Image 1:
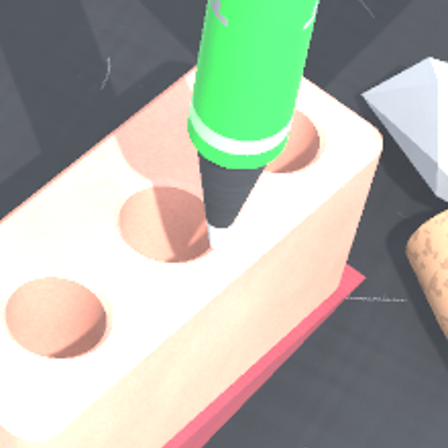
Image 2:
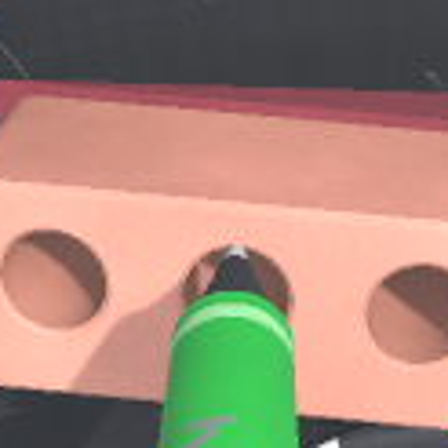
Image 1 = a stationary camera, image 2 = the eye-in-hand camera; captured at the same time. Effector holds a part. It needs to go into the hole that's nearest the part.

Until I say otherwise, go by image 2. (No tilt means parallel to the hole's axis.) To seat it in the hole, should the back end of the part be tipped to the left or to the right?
left
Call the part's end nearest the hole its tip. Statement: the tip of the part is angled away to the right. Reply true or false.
false
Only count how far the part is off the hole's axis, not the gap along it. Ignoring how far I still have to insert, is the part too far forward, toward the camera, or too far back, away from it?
It's too far forward.
